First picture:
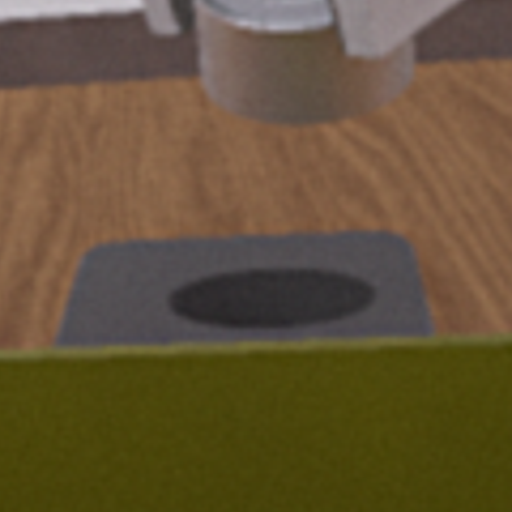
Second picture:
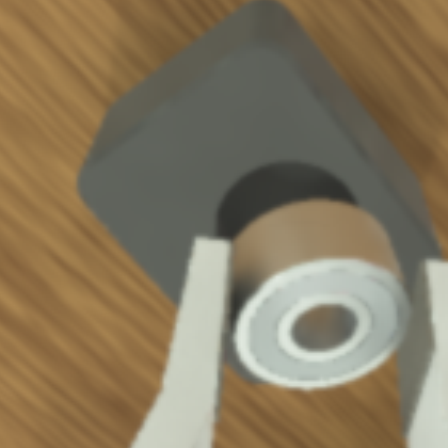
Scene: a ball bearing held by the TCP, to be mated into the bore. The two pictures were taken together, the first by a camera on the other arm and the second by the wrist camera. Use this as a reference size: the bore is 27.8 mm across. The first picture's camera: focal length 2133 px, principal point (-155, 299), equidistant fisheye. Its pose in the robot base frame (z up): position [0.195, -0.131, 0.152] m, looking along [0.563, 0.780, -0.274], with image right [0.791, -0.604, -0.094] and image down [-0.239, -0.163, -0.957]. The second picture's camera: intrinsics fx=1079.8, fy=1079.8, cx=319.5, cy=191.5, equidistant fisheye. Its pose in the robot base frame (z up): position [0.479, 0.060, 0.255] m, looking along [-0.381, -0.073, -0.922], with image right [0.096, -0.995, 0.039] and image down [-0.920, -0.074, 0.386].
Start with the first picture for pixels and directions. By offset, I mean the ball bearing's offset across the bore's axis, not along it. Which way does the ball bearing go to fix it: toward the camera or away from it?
Toward the camera, 3.9 mm.
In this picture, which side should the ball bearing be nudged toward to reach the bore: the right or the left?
It should be nudged toward the left.
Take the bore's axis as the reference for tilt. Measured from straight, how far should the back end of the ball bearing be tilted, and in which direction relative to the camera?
18.0°, away from the camera
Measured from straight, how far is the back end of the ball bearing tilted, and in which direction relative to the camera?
18.0°, toward the camera
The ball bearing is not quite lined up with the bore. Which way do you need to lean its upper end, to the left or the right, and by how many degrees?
To the right, 2.0°
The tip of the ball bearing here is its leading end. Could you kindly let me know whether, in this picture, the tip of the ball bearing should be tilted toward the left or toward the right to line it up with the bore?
The tip should be tilted toward the left.
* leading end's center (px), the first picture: (308, 71)
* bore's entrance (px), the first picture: (271, 297)
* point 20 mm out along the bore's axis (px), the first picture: (264, 148)
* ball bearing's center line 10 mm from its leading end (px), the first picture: (302, 3)
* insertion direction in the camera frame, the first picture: [0.09, 0.96, 0.27]
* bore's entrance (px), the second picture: (288, 230)
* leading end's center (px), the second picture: (307, 267)
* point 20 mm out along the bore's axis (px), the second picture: (290, 279)
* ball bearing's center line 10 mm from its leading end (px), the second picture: (319, 311)
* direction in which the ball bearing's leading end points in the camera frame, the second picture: [-0.19, -0.61, 0.77]
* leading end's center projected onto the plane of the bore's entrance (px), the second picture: (303, 197)
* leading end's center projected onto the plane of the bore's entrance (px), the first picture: (317, 287)
